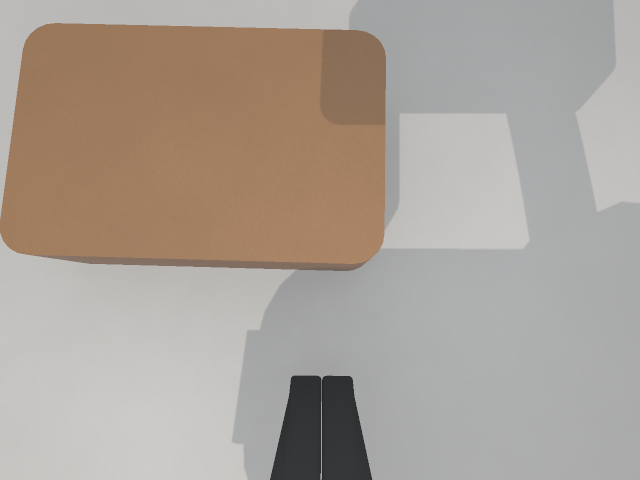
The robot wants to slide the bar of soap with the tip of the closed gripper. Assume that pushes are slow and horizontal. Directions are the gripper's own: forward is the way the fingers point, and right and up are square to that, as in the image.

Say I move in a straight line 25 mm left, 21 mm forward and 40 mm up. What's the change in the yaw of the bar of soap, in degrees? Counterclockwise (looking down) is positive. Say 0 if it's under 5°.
0

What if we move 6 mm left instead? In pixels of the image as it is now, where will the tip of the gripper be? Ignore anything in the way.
(297, 391)

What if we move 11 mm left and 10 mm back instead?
(271, 420)
